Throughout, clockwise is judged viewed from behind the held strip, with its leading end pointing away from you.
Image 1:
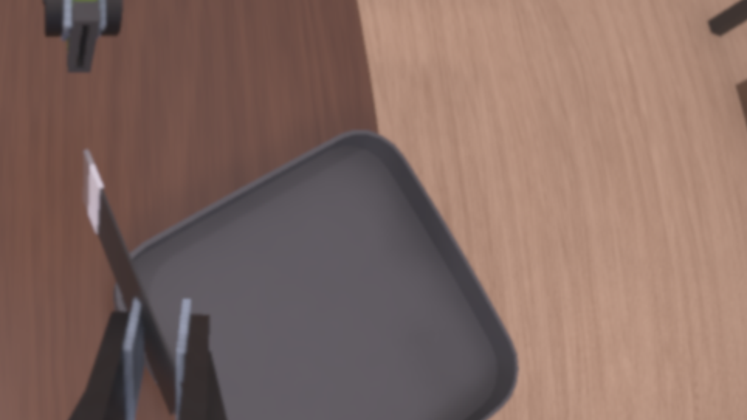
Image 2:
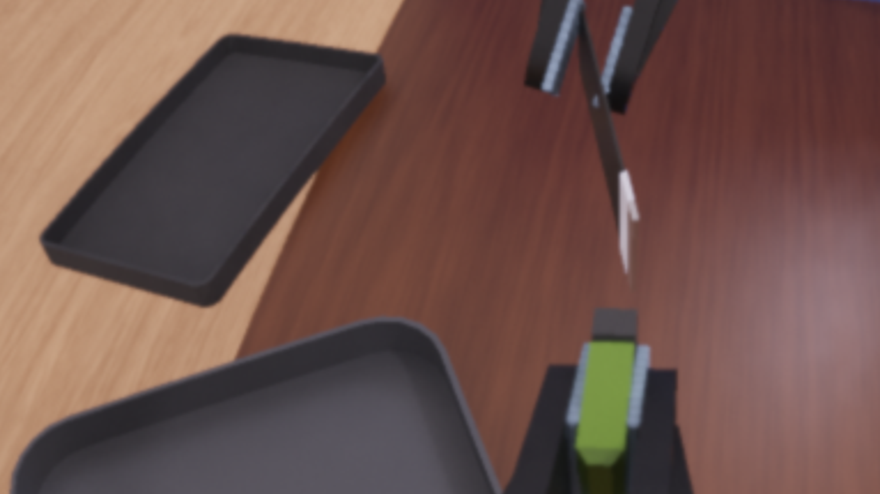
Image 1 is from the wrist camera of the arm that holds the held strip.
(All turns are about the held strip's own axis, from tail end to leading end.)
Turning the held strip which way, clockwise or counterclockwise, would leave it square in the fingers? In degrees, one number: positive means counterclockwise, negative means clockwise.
10

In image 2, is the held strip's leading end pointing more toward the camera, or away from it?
Toward

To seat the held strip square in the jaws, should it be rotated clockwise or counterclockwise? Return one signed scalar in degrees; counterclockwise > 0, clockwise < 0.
10
